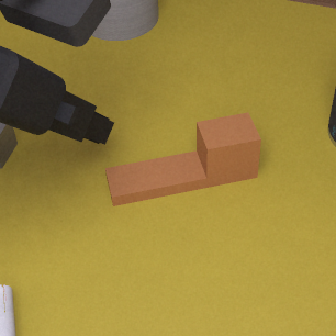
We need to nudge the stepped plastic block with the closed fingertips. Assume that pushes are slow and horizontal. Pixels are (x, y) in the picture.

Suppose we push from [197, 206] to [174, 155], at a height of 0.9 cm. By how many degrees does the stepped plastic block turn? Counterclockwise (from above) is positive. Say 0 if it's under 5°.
-41
